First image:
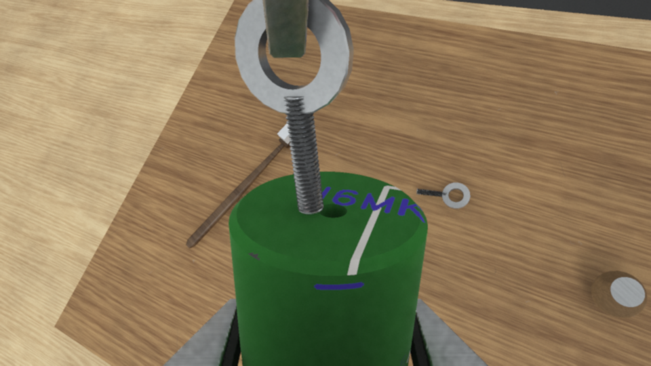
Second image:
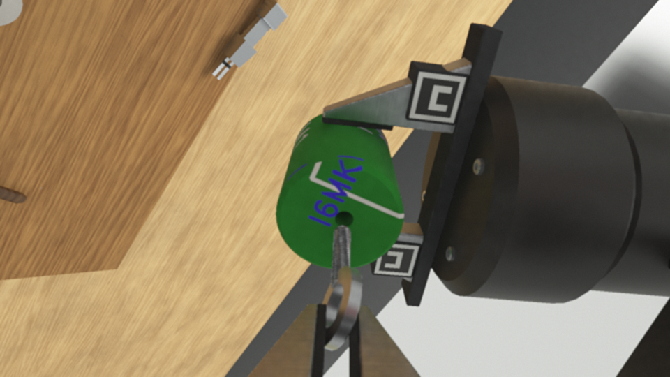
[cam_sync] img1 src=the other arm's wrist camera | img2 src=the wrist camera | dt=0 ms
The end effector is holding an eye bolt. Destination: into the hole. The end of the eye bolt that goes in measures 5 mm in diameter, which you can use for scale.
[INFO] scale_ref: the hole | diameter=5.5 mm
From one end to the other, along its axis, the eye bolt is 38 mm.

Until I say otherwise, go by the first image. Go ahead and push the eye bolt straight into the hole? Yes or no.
No. Swing the eye bolt's back end 6 degrees to the right, pivoting on its leading end. Shift the eye bolt 4.1 mm to the right. Then push it straight in.
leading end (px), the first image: (311, 208)
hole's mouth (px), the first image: (332, 210)
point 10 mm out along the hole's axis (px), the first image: (334, 162)
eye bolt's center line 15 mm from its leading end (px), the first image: (302, 133)
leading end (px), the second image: (342, 231)
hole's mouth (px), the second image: (344, 219)
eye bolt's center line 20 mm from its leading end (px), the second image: (340, 281)
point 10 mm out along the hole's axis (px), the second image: (344, 238)
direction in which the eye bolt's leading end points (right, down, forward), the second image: [0.04, -0.55, 0.83]
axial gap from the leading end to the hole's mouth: 0.4 mm
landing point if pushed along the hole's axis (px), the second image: (342, 230)
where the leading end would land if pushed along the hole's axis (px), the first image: (311, 210)

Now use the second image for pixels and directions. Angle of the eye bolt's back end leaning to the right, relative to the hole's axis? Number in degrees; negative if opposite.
-1

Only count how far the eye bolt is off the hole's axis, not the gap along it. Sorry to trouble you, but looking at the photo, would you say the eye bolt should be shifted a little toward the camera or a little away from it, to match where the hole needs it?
toward

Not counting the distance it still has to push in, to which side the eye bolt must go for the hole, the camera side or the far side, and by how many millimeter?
To the camera side, 4.1 mm.
